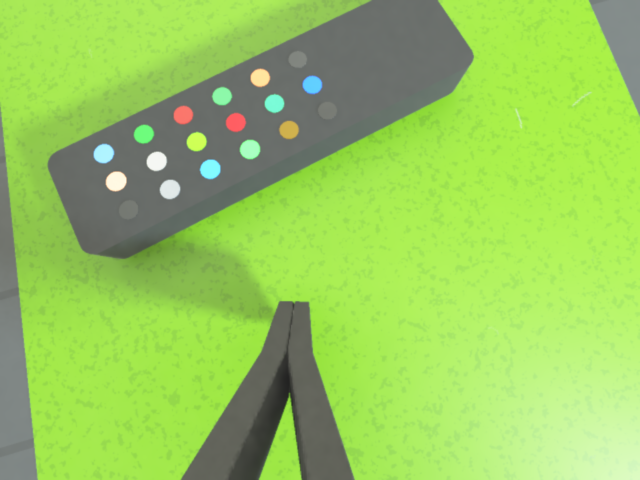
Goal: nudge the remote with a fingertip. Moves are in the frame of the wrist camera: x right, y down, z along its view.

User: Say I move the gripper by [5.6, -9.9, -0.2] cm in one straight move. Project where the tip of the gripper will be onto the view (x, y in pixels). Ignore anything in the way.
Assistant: [457, 34]

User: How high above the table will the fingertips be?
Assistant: 2.9 cm

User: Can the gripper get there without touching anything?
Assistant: Yes

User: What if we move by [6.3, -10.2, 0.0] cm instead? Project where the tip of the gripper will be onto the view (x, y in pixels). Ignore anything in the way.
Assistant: [477, 29]

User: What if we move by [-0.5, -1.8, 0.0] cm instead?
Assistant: [281, 271]
